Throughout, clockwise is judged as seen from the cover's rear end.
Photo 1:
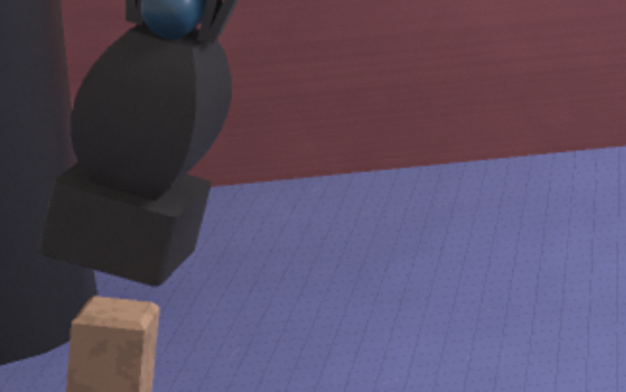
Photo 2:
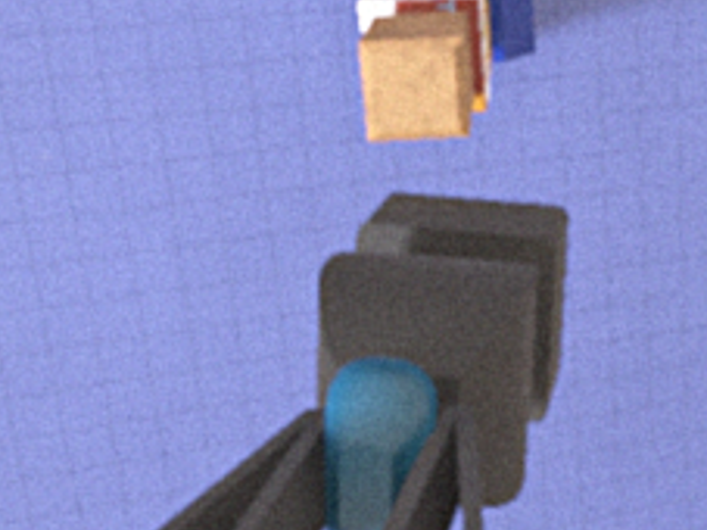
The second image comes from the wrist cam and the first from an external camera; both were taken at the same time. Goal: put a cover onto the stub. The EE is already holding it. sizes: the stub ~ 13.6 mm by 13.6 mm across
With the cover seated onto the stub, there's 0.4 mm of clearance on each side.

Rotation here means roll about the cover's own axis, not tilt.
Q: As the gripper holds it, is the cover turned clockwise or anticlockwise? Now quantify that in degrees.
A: clockwise, 6°
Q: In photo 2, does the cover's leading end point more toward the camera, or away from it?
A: away
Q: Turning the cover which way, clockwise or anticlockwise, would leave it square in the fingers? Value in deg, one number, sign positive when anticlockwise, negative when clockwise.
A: 6
